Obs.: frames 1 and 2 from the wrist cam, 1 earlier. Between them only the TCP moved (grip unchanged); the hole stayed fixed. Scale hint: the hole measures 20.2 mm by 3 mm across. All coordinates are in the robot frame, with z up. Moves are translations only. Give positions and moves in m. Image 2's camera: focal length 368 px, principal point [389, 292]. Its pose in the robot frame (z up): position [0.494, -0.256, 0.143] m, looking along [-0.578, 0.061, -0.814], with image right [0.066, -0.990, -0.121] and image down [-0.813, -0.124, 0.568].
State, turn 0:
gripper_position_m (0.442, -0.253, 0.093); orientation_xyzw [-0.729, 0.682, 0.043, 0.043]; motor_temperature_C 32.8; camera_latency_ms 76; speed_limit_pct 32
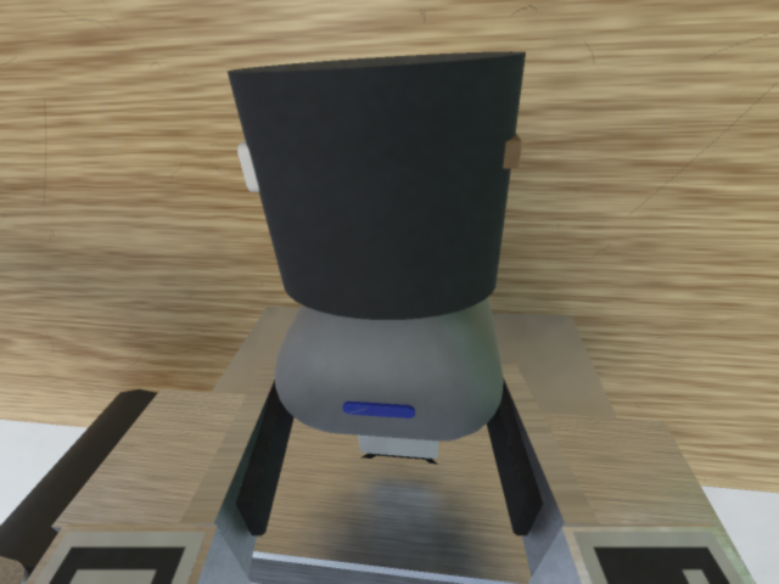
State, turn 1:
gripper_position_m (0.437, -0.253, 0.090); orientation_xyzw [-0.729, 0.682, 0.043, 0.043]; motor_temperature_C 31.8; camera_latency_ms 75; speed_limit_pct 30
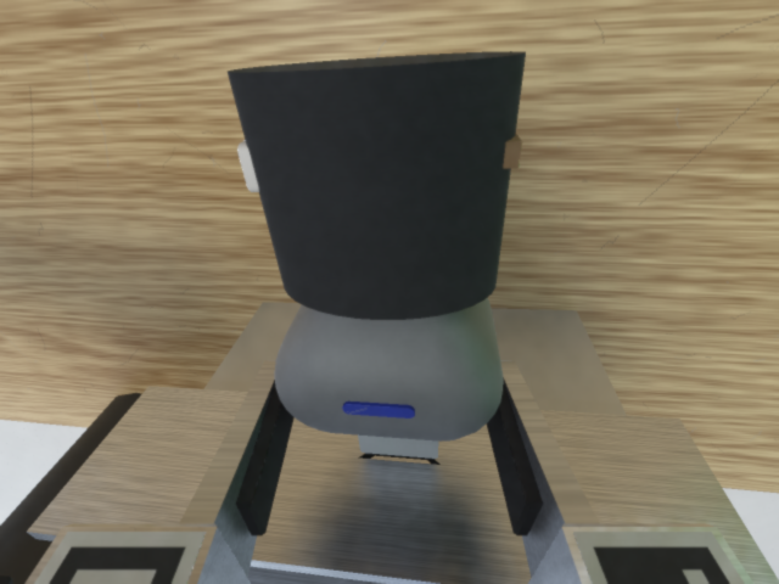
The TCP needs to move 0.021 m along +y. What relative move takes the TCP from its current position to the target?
(0.000, 0.021, 0.000)

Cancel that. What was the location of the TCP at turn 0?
(0.442, -0.253, 0.093)

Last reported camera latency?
75 ms

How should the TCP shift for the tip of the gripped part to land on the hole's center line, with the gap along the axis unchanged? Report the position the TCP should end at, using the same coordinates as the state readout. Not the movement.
(0.437, -0.253, 0.090)
